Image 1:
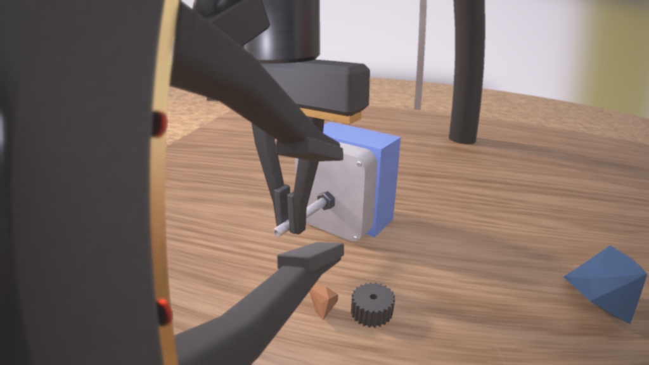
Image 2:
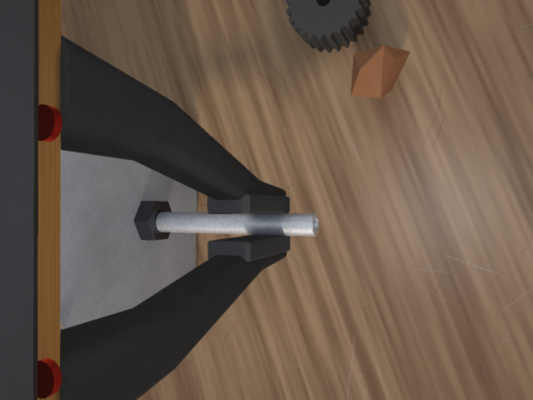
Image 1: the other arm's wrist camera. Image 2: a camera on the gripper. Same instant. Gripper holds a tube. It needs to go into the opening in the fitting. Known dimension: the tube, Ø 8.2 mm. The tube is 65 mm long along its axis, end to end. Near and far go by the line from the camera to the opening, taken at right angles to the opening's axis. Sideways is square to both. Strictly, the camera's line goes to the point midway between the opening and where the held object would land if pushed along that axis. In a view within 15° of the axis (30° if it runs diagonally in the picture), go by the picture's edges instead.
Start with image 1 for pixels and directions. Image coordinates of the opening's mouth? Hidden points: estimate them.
(323, 202)
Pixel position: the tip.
(323, 201)
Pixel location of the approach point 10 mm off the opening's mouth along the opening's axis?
(317, 206)
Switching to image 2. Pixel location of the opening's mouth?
(162, 220)
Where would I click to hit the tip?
(162, 221)
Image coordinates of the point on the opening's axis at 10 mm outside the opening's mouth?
(183, 220)
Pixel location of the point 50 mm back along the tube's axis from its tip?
(276, 224)
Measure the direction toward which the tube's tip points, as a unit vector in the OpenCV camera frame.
[-0.92, 0.00, 0.38]
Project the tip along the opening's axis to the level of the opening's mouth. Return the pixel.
(161, 221)
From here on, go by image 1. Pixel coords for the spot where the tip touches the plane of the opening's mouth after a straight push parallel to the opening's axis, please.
(323, 201)
